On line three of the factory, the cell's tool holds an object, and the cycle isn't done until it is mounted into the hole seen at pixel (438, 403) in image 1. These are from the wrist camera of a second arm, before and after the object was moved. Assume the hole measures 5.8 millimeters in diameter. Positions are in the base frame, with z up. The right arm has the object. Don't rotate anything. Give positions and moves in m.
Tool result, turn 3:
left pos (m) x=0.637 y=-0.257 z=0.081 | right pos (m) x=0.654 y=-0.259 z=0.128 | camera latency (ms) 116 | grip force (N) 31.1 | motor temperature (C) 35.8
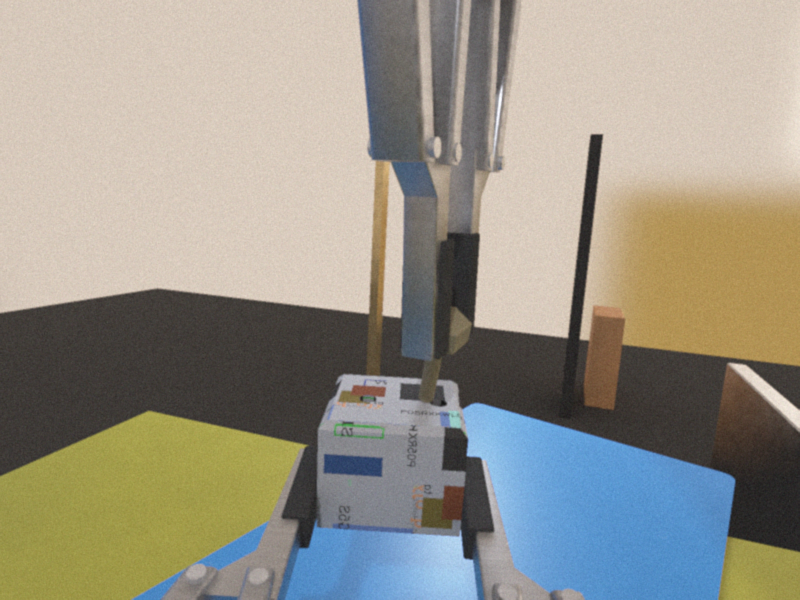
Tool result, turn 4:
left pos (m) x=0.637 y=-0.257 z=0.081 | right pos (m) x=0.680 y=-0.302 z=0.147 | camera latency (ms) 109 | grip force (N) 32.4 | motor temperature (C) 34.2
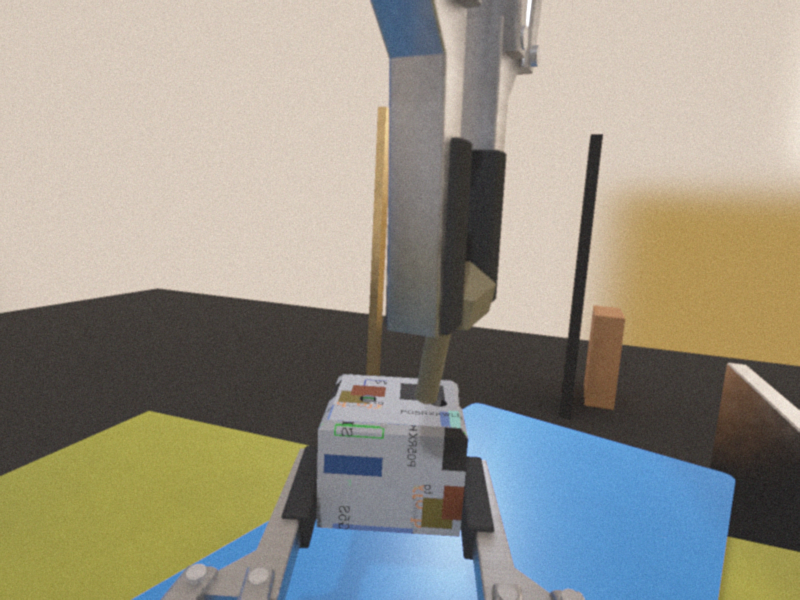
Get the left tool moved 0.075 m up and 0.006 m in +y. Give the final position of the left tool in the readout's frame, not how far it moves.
x=0.637 y=-0.251 z=0.156
